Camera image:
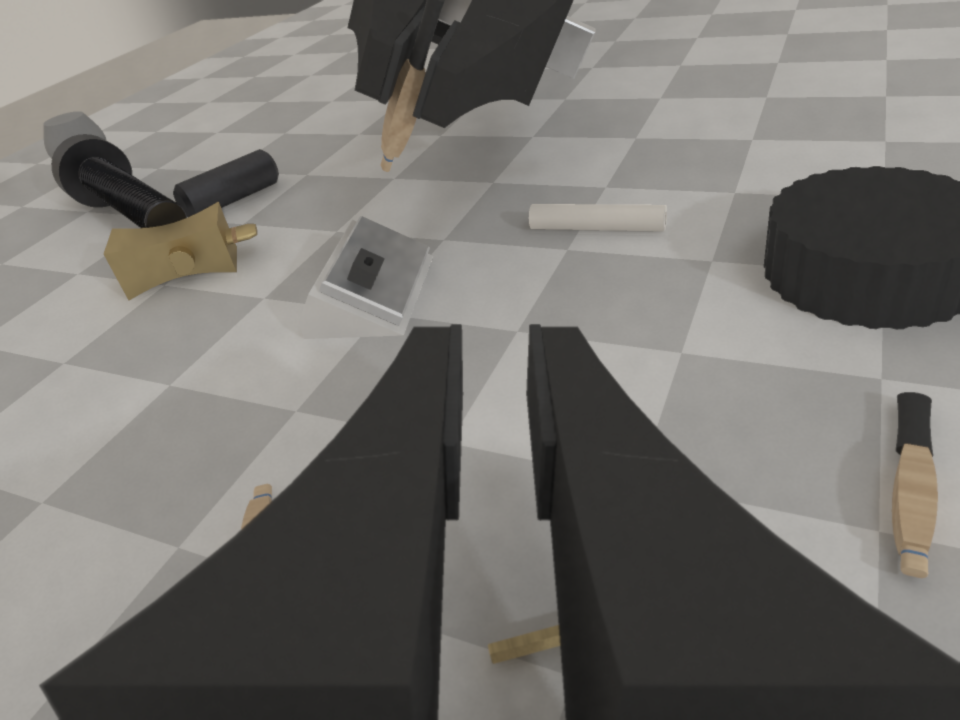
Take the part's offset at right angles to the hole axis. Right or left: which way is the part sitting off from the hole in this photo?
left
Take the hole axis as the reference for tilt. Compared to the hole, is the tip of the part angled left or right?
Right.
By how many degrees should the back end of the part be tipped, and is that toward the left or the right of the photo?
3°, toward the right.
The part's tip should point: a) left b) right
a
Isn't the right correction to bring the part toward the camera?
Yes
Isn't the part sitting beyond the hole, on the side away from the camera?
Yes
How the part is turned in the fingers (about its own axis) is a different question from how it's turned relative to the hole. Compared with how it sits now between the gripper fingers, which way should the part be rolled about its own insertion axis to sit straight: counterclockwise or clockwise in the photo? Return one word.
clockwise
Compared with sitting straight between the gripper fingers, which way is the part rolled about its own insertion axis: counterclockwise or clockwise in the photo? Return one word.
counterclockwise
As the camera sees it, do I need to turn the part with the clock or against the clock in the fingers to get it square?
with
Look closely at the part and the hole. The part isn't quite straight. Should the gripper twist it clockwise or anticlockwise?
clockwise
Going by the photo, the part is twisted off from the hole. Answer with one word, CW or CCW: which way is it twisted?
CCW
